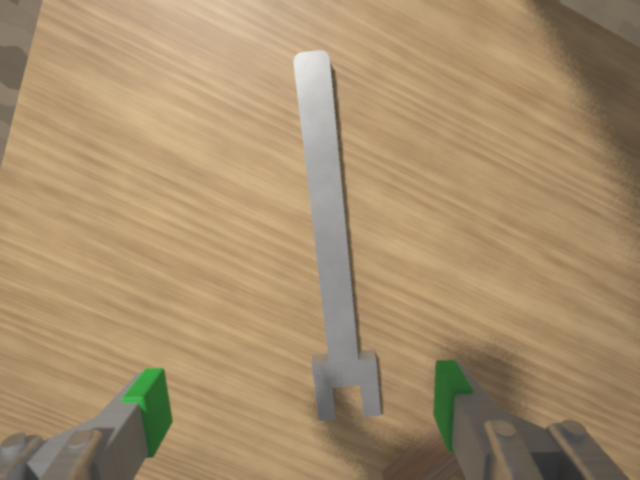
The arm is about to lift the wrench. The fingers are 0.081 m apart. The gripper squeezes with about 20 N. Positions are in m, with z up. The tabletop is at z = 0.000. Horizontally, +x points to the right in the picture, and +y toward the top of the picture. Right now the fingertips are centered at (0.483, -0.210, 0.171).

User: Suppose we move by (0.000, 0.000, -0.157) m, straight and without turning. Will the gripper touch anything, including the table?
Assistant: No

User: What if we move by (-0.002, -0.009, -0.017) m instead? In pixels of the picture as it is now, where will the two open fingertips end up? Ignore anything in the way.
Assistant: (184, 386) and (412, 380)

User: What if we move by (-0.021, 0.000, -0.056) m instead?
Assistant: (172, 313) and (351, 308)

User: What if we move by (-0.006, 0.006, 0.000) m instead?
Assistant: (147, 377) and (414, 369)

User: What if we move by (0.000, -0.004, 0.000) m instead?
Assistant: (170, 406) and (432, 400)

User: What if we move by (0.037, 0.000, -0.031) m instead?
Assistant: (295, 343) and (507, 337)

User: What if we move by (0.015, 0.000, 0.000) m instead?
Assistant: (217, 395) and (482, 388)

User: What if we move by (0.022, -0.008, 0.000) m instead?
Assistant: (241, 416) and (503, 410)

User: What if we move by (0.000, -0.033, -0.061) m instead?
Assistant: (226, 371) and (393, 366)
